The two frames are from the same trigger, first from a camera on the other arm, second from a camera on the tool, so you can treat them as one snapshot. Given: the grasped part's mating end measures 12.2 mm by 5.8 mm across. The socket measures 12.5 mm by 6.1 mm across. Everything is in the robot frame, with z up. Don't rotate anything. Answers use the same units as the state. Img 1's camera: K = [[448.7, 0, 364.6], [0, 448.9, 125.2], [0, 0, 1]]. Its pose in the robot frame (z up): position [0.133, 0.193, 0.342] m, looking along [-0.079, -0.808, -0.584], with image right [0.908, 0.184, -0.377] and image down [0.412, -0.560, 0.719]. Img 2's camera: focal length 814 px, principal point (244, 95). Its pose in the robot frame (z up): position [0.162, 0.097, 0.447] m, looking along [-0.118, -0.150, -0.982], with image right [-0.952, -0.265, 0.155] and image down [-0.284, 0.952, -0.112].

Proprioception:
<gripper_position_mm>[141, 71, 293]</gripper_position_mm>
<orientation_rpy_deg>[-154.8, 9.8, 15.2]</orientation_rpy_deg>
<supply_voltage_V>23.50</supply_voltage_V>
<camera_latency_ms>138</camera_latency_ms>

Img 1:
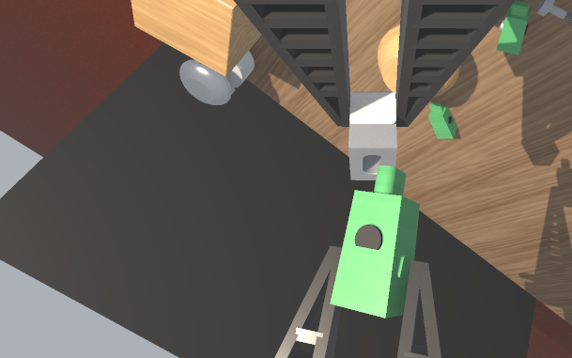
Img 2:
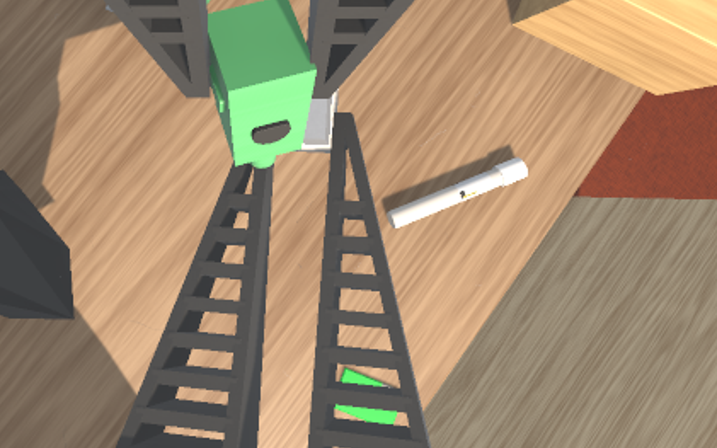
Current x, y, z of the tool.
[141, 71, 293]

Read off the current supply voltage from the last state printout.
23.50 V

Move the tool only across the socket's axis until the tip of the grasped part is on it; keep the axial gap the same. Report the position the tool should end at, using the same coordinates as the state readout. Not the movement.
[138, 56, 294]

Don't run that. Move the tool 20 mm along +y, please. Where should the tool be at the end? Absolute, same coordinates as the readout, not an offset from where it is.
[141, 91, 293]
